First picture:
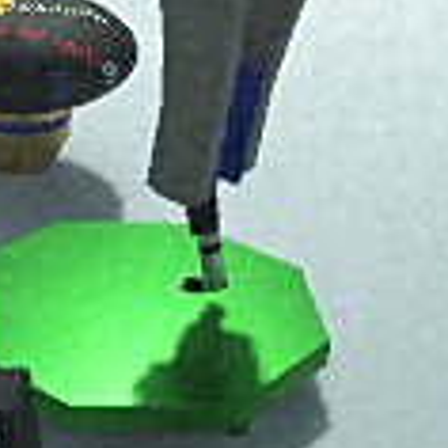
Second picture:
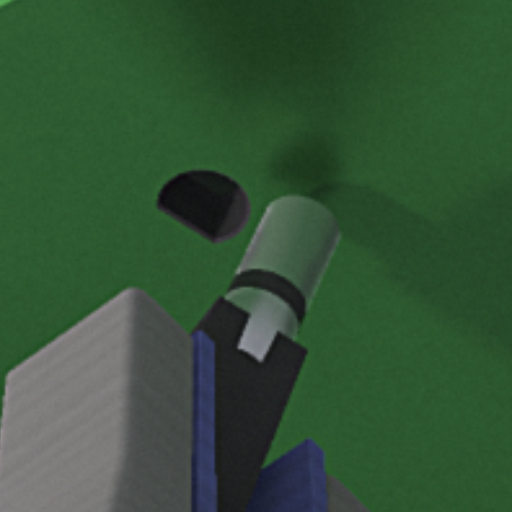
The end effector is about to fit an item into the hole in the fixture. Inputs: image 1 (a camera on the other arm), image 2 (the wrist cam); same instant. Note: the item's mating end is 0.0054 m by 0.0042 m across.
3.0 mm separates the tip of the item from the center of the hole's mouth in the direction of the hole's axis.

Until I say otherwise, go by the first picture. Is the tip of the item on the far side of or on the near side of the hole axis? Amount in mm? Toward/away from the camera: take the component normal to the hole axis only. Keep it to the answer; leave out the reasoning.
6.0 mm to the near side
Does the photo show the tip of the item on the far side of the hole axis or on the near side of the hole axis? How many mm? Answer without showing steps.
6.0 mm to the near side
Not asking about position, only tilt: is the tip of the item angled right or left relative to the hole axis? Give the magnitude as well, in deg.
12° right
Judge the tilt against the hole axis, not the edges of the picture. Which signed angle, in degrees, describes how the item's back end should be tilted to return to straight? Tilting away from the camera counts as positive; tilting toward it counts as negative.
-12°
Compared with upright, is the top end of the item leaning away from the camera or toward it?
away
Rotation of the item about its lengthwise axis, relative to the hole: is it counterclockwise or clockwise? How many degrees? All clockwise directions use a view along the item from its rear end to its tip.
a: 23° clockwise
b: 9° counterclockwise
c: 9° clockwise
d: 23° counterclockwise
b
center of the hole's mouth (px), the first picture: (193, 285)
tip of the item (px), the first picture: (213, 288)
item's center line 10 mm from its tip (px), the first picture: (206, 238)
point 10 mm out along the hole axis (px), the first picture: (196, 239)
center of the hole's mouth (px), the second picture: (203, 207)
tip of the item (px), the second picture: (303, 223)
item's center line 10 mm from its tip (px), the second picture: (256, 325)
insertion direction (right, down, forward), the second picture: [0.07, -0.53, 0.85]
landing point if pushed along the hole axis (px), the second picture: (305, 196)
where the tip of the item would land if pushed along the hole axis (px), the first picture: (212, 302)
